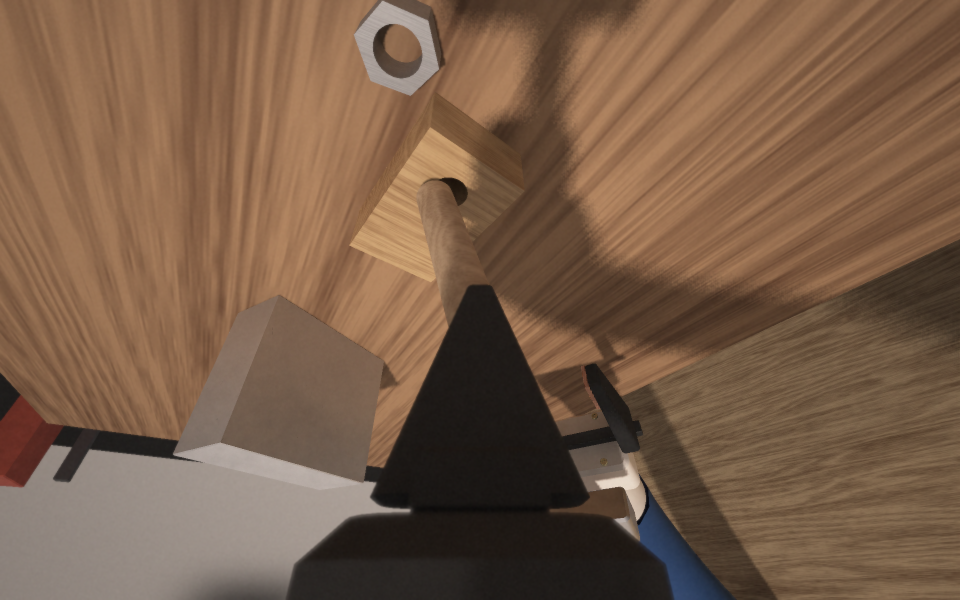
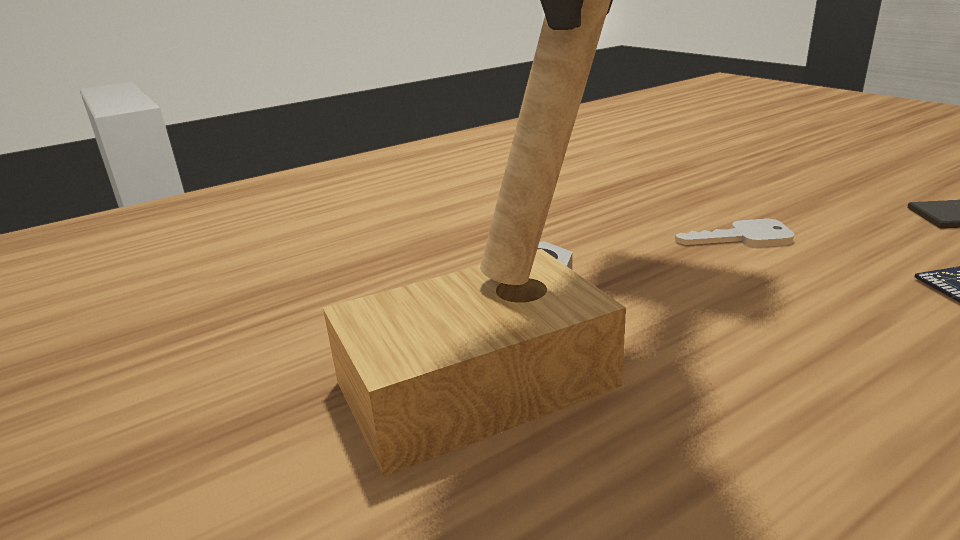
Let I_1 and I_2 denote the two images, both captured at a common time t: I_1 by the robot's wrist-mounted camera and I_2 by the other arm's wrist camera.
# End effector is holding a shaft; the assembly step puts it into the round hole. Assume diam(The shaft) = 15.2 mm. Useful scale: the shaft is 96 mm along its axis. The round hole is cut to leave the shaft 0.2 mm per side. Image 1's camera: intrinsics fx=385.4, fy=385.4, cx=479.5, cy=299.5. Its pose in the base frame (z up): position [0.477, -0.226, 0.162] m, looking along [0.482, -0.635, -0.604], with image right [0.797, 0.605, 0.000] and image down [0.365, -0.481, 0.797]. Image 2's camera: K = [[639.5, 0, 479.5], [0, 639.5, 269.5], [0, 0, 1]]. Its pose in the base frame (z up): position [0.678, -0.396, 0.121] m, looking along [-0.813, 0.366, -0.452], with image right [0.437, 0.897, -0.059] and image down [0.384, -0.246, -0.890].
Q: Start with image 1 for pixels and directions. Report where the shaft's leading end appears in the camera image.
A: (434, 197)
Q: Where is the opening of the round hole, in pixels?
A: (449, 192)
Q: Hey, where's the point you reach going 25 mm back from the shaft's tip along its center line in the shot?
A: (445, 230)
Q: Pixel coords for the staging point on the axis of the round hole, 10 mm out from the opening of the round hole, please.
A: (448, 208)
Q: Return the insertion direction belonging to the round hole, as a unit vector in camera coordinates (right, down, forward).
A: [0.00, -0.80, 0.60]
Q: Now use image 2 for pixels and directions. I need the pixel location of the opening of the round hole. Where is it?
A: (521, 289)
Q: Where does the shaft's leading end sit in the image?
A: (504, 272)
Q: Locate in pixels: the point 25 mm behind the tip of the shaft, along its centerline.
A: (525, 196)
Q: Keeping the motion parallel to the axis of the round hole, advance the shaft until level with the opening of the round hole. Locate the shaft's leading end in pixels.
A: (504, 285)
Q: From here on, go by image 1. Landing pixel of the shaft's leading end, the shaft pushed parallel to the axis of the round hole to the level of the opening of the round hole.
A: (435, 191)
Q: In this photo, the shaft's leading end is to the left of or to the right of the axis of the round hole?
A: Left
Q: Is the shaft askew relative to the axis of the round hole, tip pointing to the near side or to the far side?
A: Far side
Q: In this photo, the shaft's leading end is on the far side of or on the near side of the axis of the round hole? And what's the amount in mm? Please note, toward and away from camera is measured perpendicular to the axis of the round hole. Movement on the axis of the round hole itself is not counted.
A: 0.0 mm
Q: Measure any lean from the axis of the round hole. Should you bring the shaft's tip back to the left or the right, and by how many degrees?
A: The right, 12°
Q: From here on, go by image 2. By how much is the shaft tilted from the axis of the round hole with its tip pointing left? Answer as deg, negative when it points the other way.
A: 17
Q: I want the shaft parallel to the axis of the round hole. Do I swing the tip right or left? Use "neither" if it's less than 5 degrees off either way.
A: Right
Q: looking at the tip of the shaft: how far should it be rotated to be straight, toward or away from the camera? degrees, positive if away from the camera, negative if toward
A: +3°
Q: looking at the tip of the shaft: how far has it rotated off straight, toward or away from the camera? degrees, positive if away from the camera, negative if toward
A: -3°
